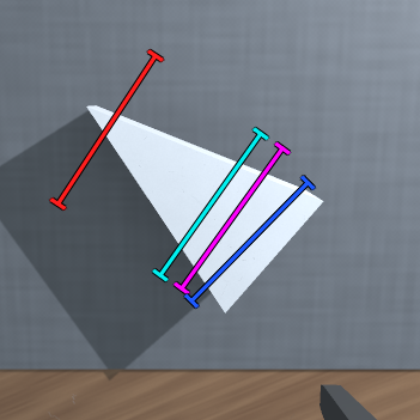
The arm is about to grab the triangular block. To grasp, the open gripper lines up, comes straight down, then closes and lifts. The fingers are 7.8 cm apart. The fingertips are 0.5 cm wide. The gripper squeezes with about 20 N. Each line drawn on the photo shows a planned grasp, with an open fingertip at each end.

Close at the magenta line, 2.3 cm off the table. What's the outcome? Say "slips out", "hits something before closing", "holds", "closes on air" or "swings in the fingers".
holds
